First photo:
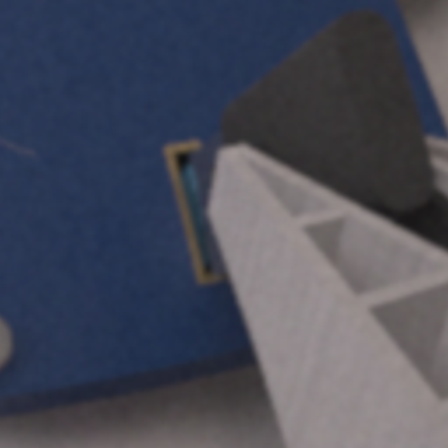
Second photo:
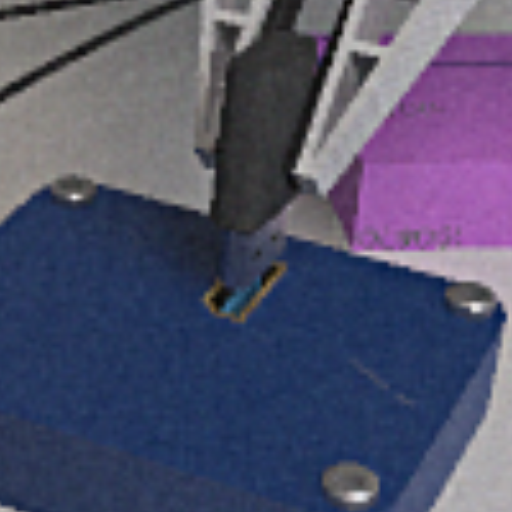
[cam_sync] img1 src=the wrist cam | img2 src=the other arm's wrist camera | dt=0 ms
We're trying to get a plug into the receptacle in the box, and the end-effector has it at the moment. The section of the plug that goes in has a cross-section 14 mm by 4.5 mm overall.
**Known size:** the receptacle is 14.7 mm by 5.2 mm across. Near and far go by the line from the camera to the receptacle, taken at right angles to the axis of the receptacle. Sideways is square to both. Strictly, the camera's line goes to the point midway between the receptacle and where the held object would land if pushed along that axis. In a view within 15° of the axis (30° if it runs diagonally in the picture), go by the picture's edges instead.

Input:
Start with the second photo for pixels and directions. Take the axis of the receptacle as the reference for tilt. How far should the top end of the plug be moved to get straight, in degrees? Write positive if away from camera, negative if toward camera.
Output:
-7°

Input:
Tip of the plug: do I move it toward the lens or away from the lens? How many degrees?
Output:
Away from the lens, 7°

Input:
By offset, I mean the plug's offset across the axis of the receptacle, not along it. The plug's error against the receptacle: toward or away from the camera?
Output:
Away

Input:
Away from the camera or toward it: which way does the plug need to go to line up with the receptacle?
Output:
toward
